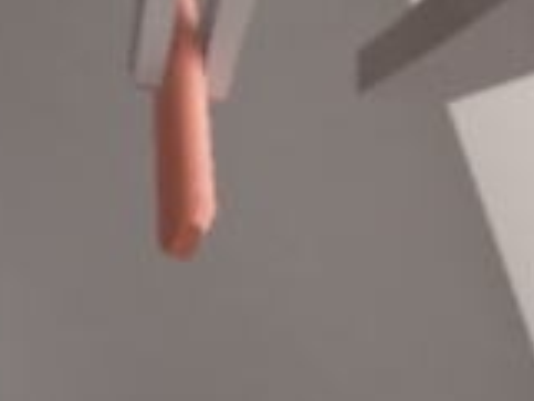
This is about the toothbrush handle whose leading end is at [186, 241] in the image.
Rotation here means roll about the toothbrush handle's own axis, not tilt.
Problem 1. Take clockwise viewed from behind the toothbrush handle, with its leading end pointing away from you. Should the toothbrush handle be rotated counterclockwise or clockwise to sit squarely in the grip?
Clockwise
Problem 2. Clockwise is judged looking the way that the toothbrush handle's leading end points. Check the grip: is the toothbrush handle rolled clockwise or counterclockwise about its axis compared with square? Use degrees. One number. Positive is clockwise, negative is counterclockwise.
-6
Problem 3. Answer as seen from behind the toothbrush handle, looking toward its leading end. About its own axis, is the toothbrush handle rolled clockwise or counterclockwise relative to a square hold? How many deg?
Counterclockwise, 6°
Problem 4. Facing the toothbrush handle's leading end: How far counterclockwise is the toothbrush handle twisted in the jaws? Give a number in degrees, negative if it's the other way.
-6
